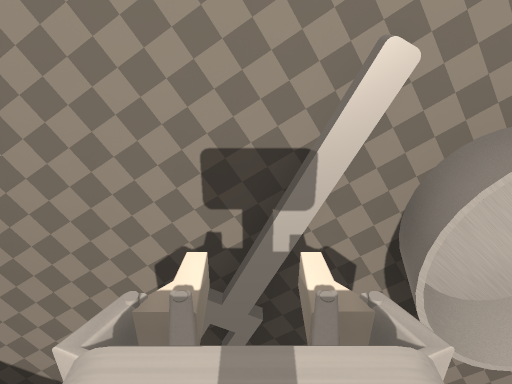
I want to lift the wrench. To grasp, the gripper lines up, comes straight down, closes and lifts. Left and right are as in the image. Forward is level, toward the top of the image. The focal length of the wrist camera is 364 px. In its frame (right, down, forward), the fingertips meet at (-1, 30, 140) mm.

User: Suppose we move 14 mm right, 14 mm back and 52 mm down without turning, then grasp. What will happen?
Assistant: It's held firmly, and lifts cleanly.

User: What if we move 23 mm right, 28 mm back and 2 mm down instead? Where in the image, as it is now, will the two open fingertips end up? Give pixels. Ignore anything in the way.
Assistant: (266, 319) and (348, 319)

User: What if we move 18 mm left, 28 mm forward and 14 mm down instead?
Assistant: (161, 188) and (252, 188)
